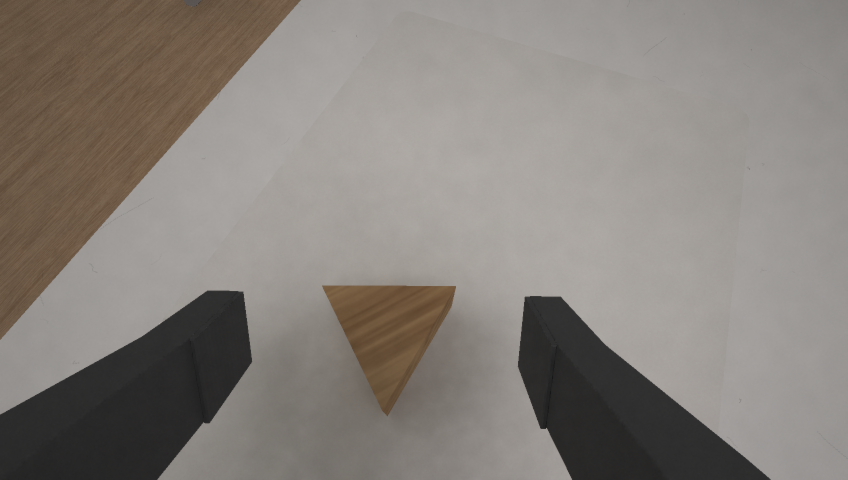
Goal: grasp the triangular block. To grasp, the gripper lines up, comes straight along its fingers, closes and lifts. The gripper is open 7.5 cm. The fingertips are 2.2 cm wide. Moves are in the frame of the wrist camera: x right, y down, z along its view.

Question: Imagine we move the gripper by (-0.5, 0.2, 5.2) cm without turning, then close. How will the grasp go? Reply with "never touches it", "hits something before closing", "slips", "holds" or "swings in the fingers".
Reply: slips

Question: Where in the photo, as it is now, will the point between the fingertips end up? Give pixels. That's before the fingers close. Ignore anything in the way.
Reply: (384, 306)

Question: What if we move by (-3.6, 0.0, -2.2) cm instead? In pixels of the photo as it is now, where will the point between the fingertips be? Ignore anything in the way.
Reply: (213, 351)

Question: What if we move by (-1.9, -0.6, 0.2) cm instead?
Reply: (317, 304)

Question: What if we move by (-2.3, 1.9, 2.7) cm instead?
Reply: (326, 367)

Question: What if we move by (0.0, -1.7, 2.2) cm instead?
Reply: (391, 262)
